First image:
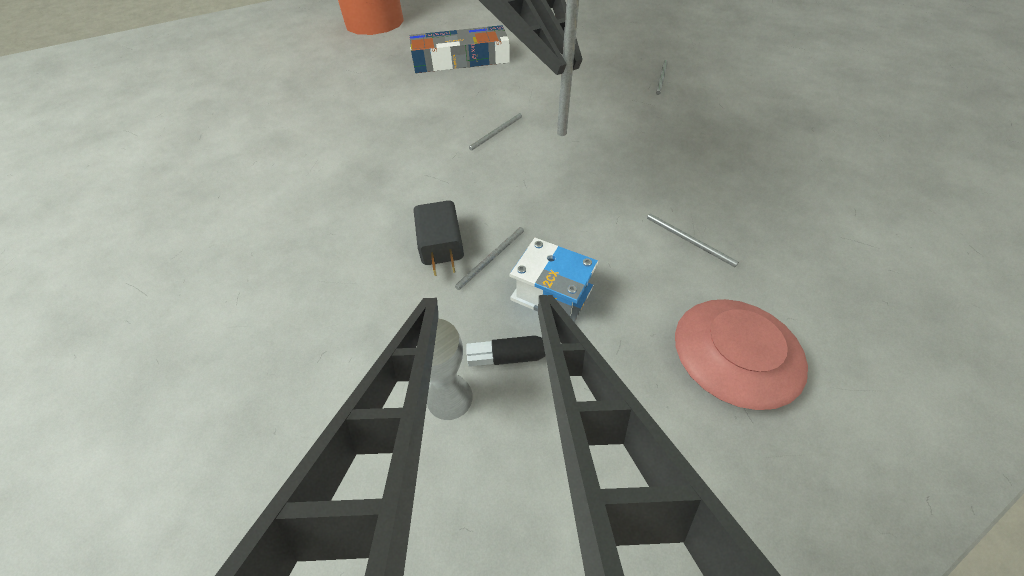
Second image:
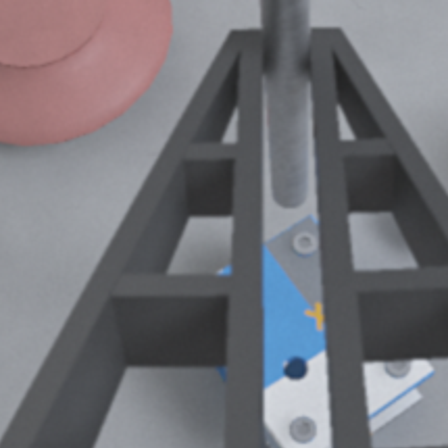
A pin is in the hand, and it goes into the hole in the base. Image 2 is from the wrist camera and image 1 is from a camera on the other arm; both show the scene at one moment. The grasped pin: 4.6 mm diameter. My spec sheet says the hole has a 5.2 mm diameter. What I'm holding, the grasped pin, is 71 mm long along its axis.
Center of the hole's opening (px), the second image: (295, 368)
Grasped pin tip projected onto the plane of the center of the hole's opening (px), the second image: (295, 367)
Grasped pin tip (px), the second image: (289, 193)
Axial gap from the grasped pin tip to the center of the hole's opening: 86.9 mm
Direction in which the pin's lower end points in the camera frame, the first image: [0.03, 0.62, 0.79]
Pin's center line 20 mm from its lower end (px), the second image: (287, 115)
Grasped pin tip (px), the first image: (561, 133)
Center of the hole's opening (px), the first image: (551, 257)
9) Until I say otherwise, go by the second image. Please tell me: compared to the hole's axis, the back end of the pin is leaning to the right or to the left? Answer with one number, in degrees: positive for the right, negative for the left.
0
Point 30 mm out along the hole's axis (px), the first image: (554, 222)
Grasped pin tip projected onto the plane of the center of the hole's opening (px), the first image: (551, 258)
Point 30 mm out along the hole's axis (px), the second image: (293, 326)
